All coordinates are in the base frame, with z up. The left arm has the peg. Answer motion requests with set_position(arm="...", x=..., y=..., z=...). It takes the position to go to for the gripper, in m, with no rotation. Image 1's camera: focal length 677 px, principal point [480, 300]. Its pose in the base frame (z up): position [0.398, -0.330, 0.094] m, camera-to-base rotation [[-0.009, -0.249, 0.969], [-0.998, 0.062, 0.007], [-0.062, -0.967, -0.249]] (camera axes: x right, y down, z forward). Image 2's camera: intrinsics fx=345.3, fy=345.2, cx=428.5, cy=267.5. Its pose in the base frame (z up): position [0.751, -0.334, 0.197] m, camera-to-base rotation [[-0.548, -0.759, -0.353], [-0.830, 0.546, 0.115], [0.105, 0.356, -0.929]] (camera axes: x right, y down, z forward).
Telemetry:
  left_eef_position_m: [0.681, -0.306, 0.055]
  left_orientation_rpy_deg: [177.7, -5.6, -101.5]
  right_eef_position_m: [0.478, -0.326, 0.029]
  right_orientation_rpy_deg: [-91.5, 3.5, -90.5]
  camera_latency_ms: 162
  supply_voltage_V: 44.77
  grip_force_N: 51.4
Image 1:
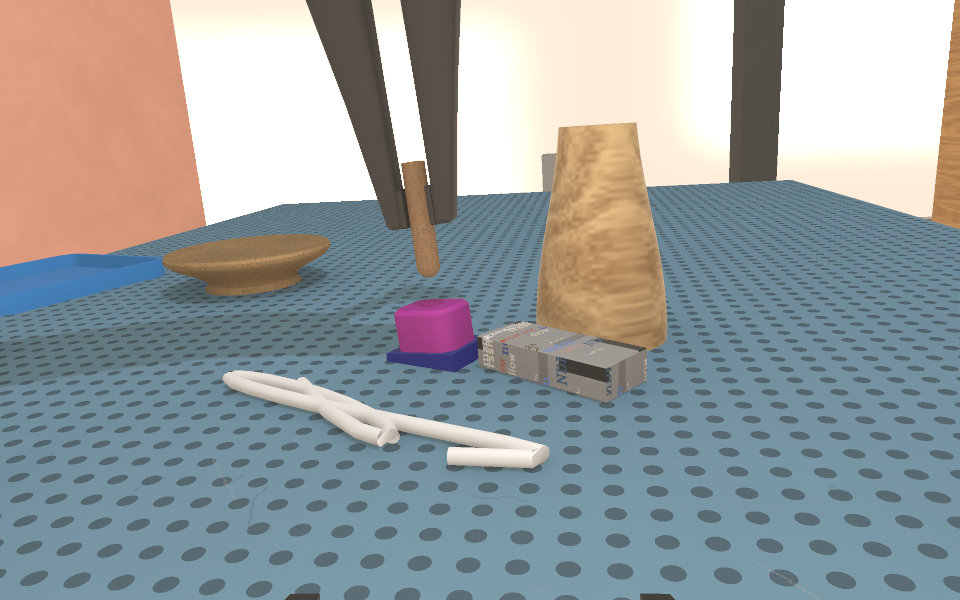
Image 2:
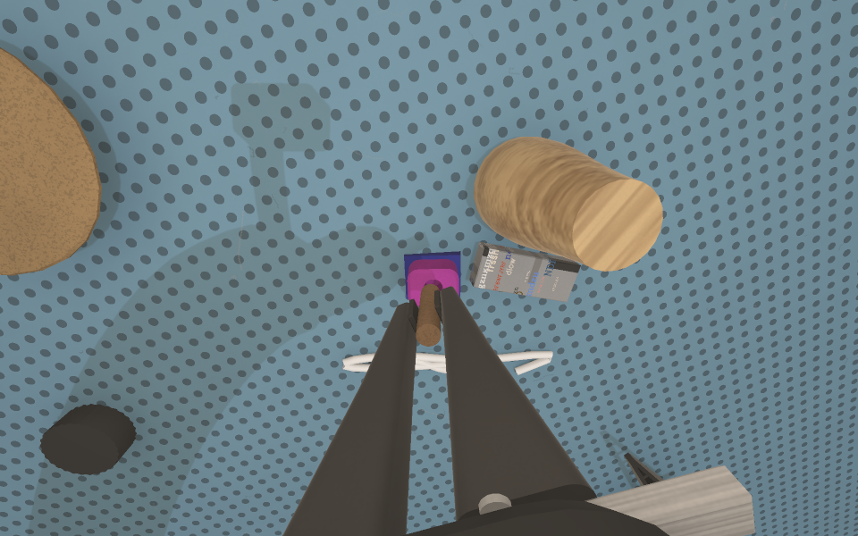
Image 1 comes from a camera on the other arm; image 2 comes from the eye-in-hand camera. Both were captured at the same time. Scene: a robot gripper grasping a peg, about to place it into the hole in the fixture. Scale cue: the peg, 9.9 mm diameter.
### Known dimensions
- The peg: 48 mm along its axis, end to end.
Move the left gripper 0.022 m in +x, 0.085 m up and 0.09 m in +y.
set_position(arm="left", x=0.703, y=-0.216, z=0.140)
